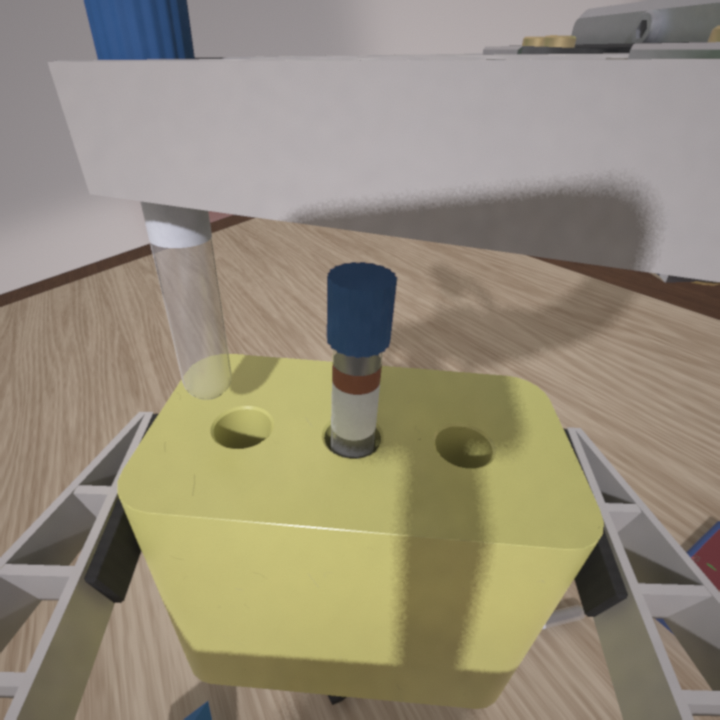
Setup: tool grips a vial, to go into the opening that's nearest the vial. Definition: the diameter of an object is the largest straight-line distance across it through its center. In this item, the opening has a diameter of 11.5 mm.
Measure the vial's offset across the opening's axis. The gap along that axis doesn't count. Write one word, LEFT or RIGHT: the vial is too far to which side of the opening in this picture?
LEFT
